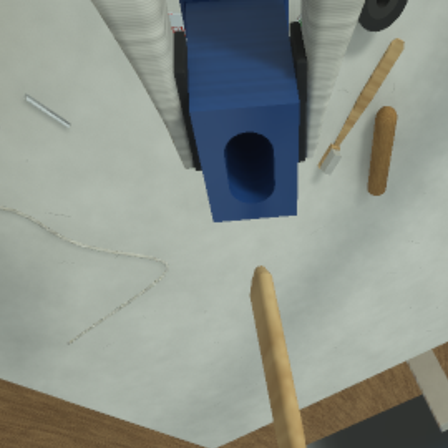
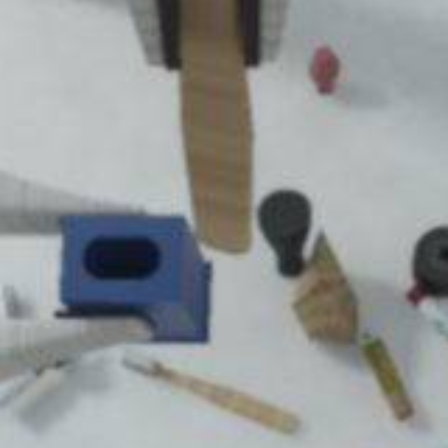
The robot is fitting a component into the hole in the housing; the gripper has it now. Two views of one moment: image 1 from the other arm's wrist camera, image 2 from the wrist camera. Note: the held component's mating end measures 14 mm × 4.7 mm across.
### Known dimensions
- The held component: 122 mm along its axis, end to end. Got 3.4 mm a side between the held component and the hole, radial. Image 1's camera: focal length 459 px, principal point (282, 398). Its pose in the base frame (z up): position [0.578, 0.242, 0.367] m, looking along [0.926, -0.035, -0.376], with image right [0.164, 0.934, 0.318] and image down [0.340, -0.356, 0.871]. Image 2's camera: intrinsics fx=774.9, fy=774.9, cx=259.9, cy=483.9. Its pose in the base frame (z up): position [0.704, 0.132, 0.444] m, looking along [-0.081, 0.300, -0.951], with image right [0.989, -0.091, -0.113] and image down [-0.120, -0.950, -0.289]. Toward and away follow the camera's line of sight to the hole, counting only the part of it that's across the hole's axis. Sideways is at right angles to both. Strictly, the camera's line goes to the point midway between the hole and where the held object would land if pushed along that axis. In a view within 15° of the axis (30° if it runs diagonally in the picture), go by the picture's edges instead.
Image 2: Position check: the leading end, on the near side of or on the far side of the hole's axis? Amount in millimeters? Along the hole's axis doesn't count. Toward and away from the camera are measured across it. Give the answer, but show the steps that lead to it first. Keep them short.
Image 2: leading end at (223, 247), hole at (121, 257)
Image 1: leading end at (258, 273), hole at (250, 170)
Let g be the gap along the axis, d the offset away from image 2's camera, and s the offset to the right in image 2
s ≈ 23.6 mm
In image 2 it looks -12.1 mm out along the axis: 0.42 g + 0.9 d - 0.12 s = -12.1
In image 1 it looks 26.8 mm out along the axis: 0.68 g - 0.37 d + 0.63 s = 26.8
Solving: g = 9.5 mm, d = -14.7 mm
So: Near side, 14.7 mm

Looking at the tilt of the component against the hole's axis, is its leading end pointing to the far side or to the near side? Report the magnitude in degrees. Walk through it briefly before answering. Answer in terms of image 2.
Leading end at (223, 247)
50 mm back along its center line: (216, 120)
If it were straight, that would be at (186, 143)
The difference has a component of 6.8 px to the far side
At about 5.37 px/mm, that's 6.8 / 5.37 = 1.3 mm
Its rear end leans asin(1.3 / 50) = 1° that way, so its leading end points to the near side
So: Near side, 1°

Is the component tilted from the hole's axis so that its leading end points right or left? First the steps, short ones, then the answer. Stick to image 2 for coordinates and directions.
Leading end at (223, 247)
50 mm back along its center line: (216, 120)
If it were straight, that would be at (186, 143)
The difference has a component of 37.1 px right
At about 5.66 px/mm, that's 37.1 / 5.66 = 6.6 mm
Its rear end leans asin(6.6 / 50) = 8° that way, so its leading end points left
So: Left

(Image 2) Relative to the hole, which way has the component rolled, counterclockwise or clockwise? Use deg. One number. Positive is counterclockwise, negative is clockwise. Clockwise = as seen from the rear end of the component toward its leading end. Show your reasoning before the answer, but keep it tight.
Across its leading end, its midline runs from (207, 242) to (240, 252)
Matched to the hole, that would run from (206, 246) to (241, 248)
So it's rolled about 14° clockwise
So: -14
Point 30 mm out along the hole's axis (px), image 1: (260, 275)
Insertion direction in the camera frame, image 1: [-0.10, -0.93, 0.35]
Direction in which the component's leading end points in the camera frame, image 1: [-0.19, -0.95, 0.25]
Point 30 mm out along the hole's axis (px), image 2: (85, 209)
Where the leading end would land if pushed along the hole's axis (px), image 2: (228, 261)
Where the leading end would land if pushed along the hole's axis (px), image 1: (255, 247)
